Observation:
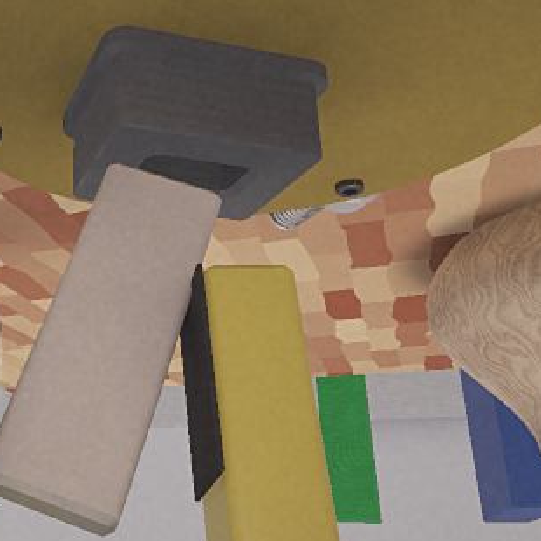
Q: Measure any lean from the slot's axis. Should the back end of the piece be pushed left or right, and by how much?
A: Right, 17°

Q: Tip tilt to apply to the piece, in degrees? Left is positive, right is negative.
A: +17°

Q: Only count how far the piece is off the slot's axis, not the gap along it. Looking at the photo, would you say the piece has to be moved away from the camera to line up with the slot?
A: Yes

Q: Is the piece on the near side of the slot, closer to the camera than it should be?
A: Yes

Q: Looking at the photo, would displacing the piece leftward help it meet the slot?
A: No

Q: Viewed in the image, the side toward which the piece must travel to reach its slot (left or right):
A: Right

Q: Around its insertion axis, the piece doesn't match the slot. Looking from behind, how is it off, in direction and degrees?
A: Counter-clockwise by 15°

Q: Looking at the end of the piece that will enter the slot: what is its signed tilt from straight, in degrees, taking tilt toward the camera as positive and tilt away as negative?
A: -12°

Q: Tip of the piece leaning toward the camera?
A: No

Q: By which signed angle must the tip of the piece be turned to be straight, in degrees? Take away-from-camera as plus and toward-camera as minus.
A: -12°
